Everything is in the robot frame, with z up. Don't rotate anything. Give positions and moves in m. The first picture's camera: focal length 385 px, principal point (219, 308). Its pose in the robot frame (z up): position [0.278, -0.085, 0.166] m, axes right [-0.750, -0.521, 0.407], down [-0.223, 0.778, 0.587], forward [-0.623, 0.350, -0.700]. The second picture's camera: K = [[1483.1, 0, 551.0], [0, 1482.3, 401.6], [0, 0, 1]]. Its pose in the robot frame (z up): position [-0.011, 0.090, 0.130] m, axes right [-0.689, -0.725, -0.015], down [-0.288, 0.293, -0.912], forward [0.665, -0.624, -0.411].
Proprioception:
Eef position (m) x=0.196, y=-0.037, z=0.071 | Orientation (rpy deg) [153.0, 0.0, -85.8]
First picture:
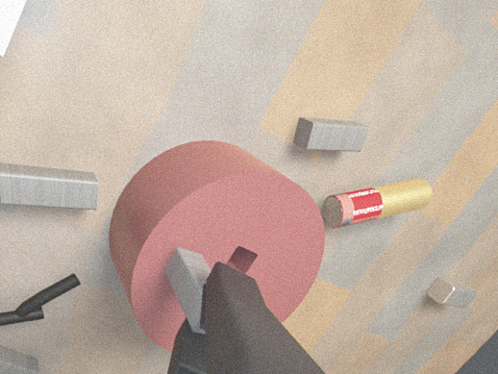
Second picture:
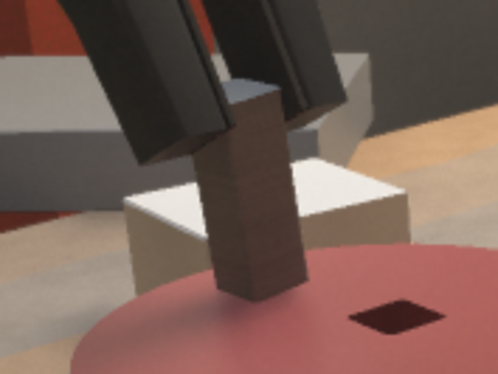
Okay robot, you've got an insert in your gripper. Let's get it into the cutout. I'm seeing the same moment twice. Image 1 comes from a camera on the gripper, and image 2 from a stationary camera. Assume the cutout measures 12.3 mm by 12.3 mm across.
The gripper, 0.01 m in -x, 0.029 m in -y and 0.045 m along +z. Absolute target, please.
x=0.186, y=-0.066, z=0.116

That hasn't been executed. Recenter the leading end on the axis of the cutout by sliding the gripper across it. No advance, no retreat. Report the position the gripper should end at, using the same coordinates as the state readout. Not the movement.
x=0.170, y=-0.046, z=0.071
